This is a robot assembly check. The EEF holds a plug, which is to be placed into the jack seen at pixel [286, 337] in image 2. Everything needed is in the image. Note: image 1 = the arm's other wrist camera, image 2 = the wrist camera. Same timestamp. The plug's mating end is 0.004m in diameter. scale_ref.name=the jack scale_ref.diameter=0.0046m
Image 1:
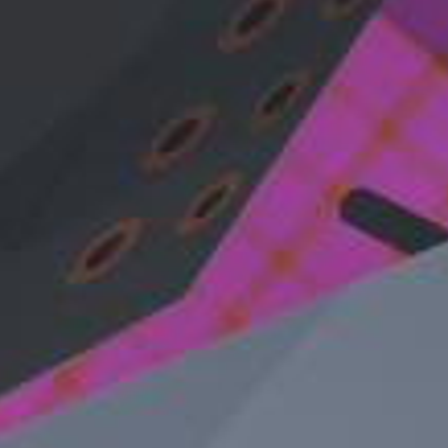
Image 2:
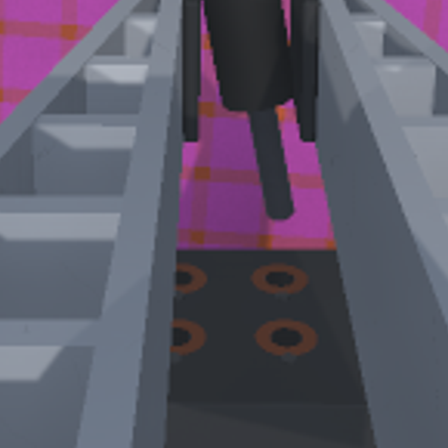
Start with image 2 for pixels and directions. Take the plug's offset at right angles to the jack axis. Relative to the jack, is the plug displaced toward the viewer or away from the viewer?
Away from the viewer
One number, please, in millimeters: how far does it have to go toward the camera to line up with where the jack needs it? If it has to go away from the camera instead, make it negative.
+7.3 mm
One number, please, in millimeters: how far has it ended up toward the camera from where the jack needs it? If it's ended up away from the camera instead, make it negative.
-7.3 mm
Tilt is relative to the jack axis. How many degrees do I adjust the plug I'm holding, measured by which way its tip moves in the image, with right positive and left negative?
-10.7°
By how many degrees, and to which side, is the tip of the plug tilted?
10.7° to the right
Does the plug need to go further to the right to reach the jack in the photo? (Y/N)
Y
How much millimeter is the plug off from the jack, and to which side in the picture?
1.1 mm to the left
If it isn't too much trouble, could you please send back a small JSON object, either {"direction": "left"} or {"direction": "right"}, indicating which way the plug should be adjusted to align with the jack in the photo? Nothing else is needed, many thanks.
{"direction": "right"}
